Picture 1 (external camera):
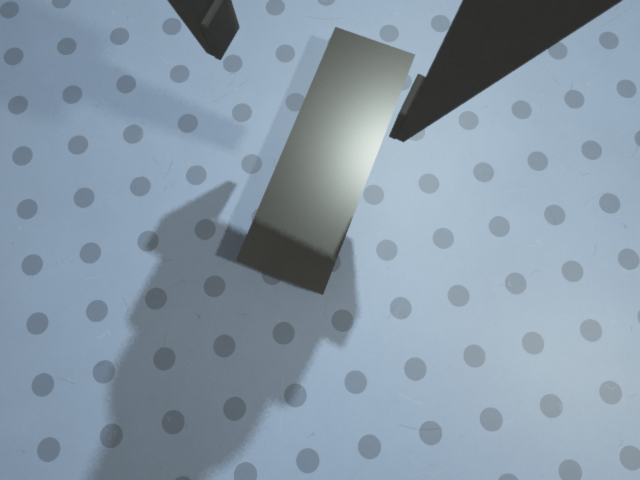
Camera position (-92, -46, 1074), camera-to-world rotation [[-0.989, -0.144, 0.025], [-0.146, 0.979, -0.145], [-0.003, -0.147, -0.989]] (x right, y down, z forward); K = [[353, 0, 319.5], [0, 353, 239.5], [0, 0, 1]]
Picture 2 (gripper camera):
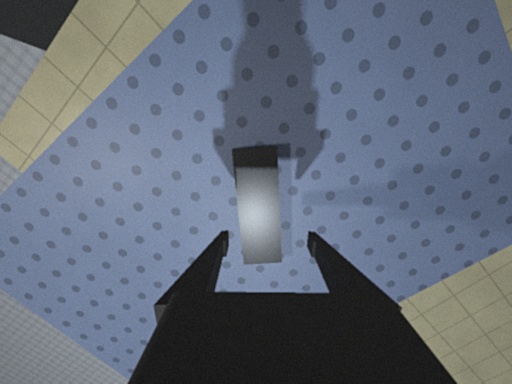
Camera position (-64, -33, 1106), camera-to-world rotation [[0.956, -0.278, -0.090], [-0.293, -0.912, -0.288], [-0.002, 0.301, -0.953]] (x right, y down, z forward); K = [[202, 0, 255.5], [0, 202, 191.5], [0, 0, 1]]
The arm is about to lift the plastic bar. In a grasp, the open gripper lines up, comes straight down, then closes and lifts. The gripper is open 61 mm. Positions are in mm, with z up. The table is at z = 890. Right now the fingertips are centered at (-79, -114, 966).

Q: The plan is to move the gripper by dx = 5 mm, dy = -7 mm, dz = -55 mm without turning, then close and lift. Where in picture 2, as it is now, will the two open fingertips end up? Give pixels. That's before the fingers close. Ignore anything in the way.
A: (242, 215) and (301, 215)

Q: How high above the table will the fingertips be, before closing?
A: 22 mm

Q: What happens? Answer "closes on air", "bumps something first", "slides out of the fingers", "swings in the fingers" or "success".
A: closes on air

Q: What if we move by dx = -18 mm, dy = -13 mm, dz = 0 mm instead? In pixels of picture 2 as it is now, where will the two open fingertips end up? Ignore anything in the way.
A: (213, 256) and (289, 257)

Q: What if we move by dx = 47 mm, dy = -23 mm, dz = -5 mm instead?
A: (293, 243) and (368, 244)

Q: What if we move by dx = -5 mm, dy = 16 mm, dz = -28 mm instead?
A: (221, 207) and (290, 208)

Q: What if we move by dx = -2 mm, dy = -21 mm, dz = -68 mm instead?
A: (241, 222) and (295, 223)
